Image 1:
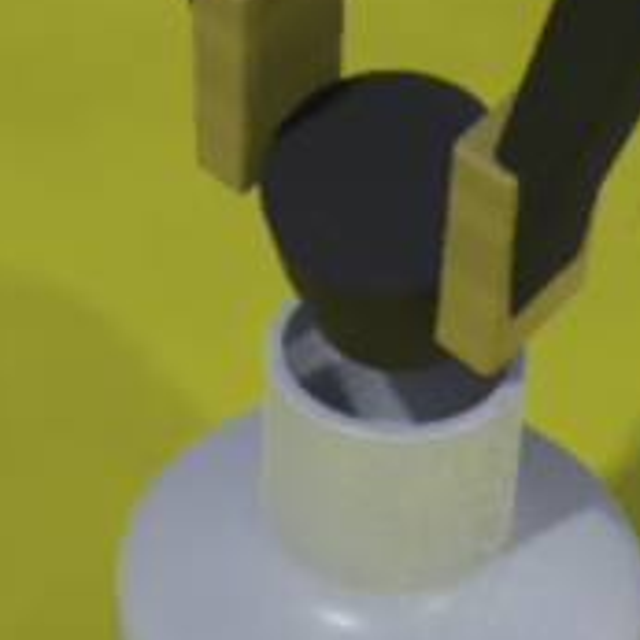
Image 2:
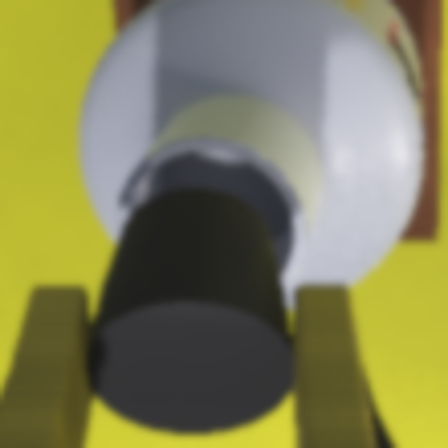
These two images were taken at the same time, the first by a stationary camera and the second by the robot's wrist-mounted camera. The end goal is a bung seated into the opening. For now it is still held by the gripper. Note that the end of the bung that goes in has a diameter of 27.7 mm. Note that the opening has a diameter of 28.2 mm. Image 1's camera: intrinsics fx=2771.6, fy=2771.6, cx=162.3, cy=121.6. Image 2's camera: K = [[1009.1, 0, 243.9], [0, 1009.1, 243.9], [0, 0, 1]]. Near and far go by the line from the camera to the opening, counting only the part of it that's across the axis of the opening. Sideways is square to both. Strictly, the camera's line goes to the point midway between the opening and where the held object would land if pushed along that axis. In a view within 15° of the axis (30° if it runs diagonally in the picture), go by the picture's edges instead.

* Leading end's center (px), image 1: (402, 284)
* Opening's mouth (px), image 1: (396, 346)
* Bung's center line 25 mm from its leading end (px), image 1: (387, 181)
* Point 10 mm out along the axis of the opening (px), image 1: (399, 284)
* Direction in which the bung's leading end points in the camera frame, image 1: [0.14, 0.51, 0.85]
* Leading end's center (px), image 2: (195, 244)
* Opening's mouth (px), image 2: (210, 231)
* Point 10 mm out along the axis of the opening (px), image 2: (198, 255)
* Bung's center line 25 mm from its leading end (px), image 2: (190, 370)
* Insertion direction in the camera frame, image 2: [0.15, -0.39, 0.91]
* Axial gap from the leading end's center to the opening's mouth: 9 mm
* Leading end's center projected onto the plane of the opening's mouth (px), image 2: (206, 223)
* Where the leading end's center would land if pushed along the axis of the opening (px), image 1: (399, 338)

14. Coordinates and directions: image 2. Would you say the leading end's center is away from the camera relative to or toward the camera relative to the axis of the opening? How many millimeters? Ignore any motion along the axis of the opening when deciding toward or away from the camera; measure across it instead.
Toward, 1 mm

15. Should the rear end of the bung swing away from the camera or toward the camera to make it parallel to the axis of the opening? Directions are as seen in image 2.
Toward

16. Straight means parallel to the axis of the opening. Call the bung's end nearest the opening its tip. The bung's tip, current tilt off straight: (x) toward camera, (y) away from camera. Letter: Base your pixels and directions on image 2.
x

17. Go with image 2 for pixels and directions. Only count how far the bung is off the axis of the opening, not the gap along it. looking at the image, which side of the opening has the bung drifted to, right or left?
left

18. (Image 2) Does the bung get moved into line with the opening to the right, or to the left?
right

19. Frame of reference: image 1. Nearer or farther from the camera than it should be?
farther

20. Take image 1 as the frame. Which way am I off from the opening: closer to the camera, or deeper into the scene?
Deeper into the scene.
